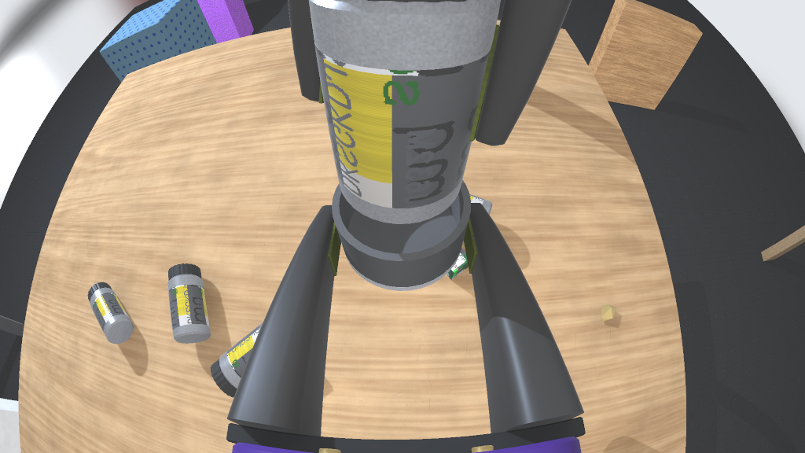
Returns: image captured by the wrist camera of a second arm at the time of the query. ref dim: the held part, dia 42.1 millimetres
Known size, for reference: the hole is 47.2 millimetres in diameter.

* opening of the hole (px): [401, 198]
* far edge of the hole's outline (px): [399, 156]
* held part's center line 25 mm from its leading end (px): [401, 119]
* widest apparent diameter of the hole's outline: 124 px
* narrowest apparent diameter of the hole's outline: 97 px
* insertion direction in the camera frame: [0.02, 0.57, 0.82]
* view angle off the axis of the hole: 39 deg
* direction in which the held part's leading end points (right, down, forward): [-0.02, 0.55, 0.83]
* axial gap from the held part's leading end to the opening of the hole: 12.1 mm
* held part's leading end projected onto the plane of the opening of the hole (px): [401, 199]
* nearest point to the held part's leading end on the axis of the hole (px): [400, 176]
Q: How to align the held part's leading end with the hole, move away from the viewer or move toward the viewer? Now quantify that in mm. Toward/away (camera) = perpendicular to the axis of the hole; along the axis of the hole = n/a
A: 0.1 mm away
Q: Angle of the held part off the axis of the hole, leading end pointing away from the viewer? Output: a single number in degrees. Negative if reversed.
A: 1
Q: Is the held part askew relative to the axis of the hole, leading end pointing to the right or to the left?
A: left
